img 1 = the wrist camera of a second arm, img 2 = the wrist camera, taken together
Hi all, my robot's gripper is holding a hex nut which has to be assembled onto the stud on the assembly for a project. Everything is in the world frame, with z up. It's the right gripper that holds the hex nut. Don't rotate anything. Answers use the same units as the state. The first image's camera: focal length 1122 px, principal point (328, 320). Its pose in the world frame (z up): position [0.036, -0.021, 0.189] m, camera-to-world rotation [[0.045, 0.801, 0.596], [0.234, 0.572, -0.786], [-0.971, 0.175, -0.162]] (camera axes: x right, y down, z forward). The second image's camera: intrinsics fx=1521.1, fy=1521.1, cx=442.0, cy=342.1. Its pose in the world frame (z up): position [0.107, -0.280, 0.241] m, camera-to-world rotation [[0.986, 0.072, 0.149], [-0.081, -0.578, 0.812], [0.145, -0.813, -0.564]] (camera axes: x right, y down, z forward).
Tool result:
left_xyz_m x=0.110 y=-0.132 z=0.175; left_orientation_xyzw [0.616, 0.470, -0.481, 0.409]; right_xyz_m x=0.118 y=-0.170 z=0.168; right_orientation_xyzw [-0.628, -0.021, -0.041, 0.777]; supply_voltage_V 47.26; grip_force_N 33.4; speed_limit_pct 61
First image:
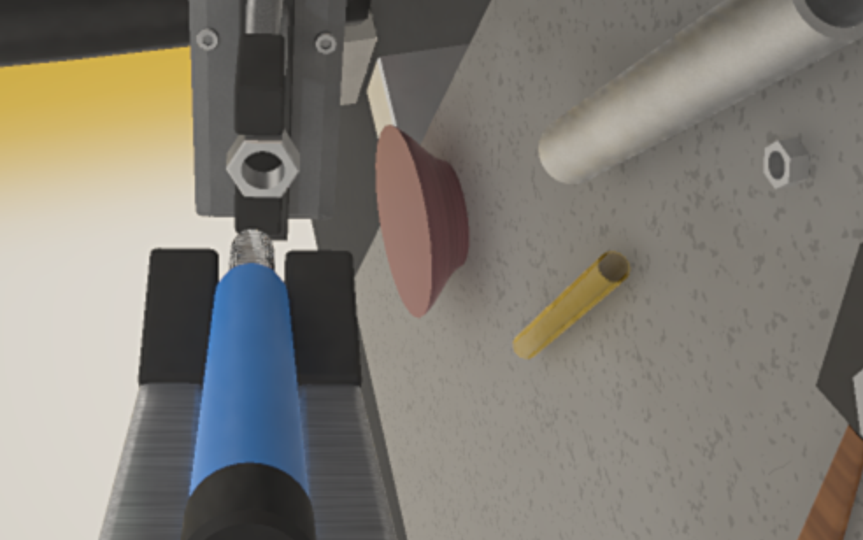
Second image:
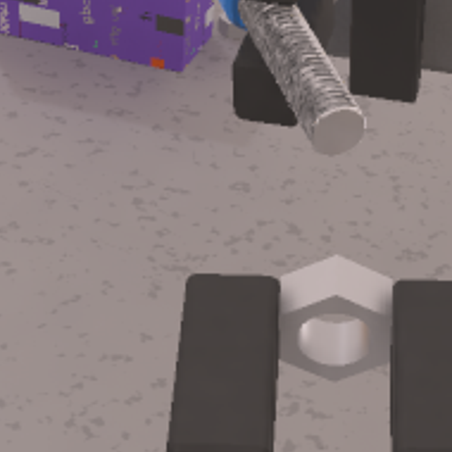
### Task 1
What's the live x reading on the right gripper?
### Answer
0.118
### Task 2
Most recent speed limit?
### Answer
61%
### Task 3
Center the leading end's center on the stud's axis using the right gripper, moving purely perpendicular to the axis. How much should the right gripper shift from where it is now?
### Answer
x=0.007 y=0.002 z=0.003
